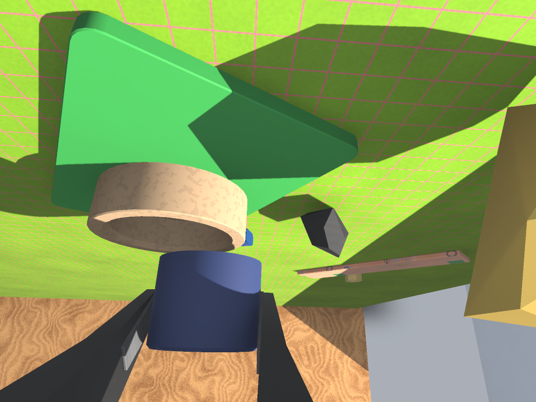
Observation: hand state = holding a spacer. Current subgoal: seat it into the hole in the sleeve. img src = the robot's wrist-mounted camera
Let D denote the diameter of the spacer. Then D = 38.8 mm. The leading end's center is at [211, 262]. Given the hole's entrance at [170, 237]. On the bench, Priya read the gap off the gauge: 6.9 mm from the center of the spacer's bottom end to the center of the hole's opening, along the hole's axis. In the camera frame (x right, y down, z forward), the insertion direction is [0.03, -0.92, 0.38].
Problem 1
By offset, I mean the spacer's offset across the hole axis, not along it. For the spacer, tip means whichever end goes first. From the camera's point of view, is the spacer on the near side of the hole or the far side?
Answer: The far side.
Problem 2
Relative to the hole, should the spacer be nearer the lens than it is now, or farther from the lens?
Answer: Nearer
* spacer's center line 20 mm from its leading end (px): [206, 316]
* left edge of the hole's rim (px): [109, 232]
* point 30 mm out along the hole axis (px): [157, 324]
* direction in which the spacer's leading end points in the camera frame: [0.03, -0.93, 0.38]
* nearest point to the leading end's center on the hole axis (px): [167, 255]
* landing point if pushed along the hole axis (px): [213, 244]
